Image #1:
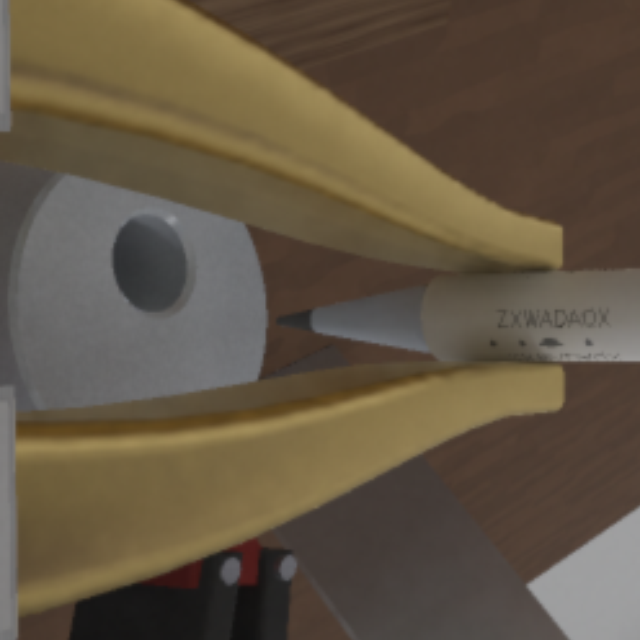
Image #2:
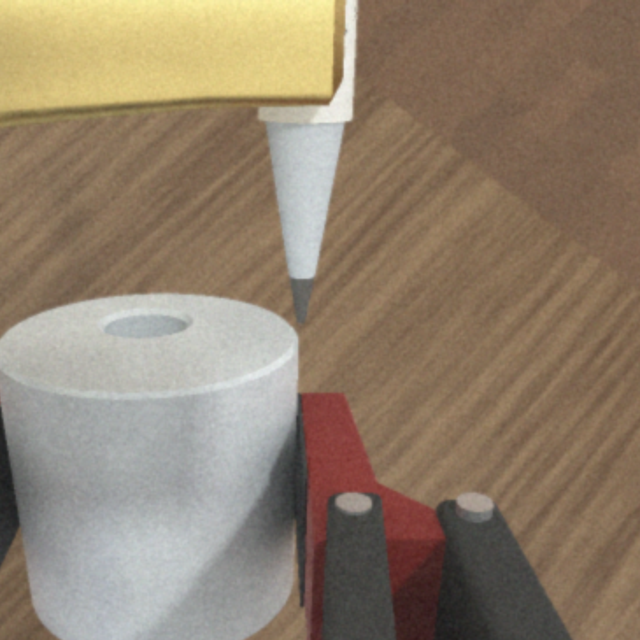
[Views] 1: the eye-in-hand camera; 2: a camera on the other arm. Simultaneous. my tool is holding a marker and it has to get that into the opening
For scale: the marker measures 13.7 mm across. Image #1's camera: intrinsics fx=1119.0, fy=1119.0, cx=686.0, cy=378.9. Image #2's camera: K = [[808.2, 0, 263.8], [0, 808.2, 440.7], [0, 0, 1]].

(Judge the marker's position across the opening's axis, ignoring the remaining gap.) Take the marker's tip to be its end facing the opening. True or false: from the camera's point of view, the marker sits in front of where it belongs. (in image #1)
False
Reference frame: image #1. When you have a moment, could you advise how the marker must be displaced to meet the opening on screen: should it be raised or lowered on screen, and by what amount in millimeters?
Raised, 9.4 mm
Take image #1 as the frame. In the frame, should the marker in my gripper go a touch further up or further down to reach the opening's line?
up
